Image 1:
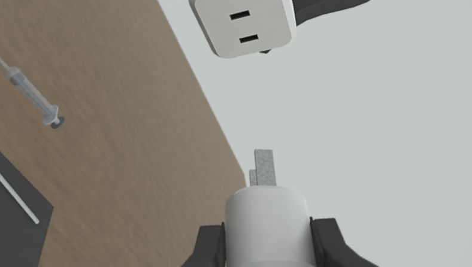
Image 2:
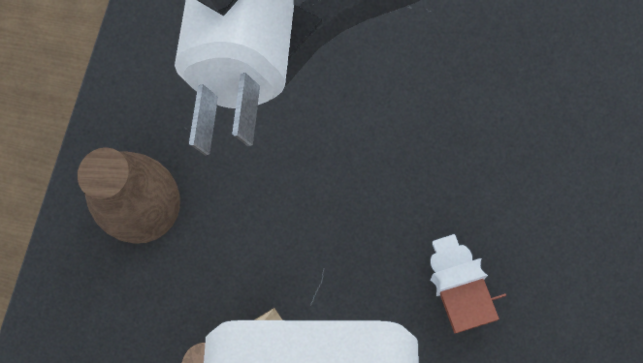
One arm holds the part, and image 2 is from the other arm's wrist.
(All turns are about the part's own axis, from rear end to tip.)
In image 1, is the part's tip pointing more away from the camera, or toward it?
Away

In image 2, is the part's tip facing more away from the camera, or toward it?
Toward

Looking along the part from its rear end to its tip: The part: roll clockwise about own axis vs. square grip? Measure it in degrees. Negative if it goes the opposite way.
12
